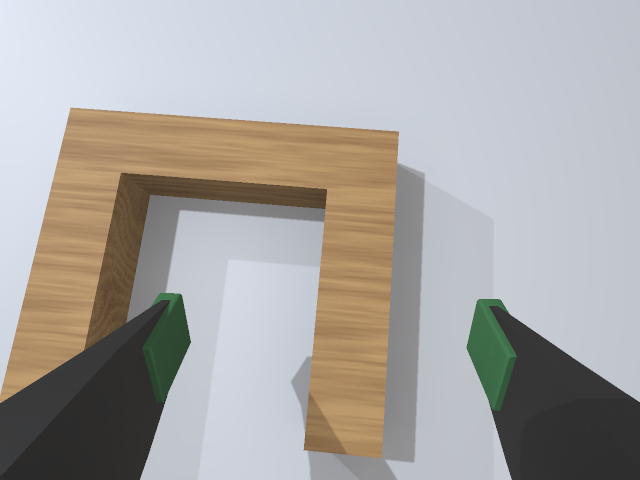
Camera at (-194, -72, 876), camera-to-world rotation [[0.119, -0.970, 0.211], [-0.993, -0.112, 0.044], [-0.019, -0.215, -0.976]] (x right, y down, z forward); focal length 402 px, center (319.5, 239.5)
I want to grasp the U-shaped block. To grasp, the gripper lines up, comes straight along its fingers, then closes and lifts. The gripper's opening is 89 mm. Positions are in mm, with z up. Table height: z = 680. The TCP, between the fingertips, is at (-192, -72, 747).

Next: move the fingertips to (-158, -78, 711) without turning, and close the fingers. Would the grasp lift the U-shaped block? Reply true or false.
true

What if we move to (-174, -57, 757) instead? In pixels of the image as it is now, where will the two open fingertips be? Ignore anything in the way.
(140, 251) and (436, 255)

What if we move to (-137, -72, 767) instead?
(199, 132) and (501, 134)

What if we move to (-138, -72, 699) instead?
(244, 203) and (439, 205)

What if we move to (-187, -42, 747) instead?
(98, 291) and (375, 295)

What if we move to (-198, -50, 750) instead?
(111, 330) and (400, 336)

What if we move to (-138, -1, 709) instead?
(82, 179) and (282, 182)
